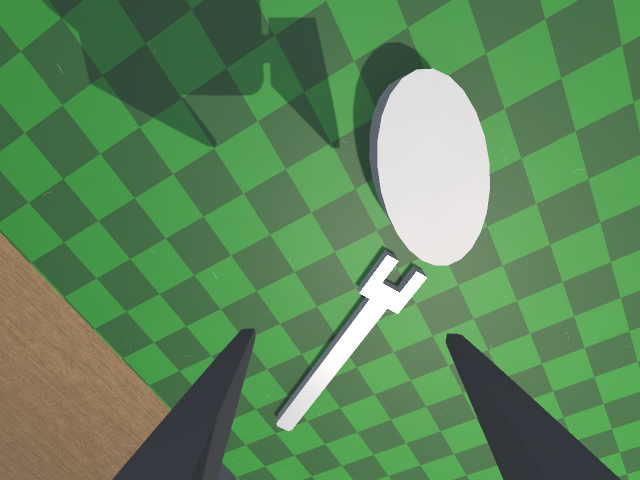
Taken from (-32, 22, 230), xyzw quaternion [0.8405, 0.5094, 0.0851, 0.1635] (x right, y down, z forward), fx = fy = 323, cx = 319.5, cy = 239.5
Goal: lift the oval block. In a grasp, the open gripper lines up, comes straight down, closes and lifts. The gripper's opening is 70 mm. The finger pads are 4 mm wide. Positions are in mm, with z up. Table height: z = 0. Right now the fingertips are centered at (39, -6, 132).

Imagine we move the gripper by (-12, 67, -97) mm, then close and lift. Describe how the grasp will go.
It's held firmly, and lifts cleanly.

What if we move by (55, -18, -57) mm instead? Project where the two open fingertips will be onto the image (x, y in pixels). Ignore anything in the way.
(297, 352) and (415, 355)

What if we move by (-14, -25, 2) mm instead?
(175, 333) and (368, 338)

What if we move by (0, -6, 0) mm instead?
(241, 338) and (430, 343)

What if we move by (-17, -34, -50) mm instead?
(202, 271) and (338, 273)
